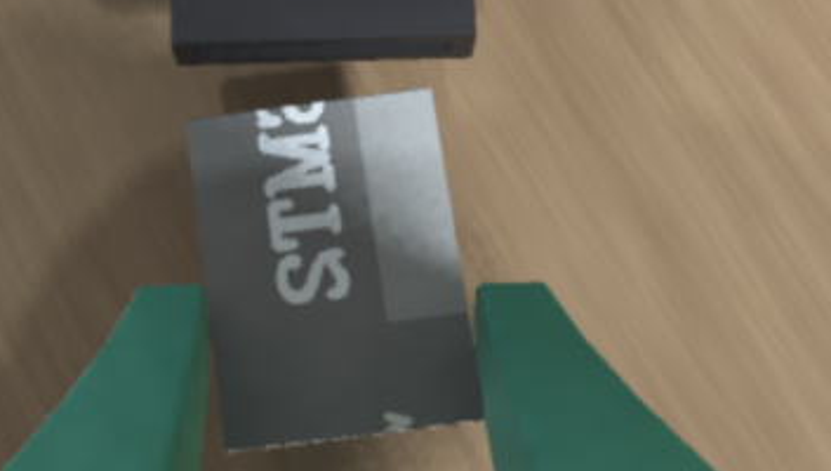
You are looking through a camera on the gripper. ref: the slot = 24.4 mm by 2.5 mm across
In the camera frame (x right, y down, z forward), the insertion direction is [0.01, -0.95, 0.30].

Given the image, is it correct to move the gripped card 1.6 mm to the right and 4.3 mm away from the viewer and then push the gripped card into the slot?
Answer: No. That move goes the wrong way. Swing the gripped card's tail end 7° to the left, pivoting on its leading end. Shift the gripped card 1.6 mm to the right and 4.3 mm toward the viewer. Then push it straight in.
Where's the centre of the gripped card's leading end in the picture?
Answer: (307, 105)
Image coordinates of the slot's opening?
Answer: (322, 50)
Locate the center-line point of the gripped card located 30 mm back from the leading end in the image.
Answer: (351, 414)
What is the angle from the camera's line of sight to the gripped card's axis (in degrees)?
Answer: 73°
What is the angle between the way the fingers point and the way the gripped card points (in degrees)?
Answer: 54°
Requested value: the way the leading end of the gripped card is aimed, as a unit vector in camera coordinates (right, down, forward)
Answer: [-0.11, -0.95, 0.30]
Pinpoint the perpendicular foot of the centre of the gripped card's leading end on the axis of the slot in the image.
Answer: (323, 92)
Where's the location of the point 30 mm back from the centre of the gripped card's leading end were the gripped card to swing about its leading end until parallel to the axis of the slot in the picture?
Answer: (313, 417)
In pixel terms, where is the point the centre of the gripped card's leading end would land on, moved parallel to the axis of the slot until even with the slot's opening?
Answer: (306, 64)
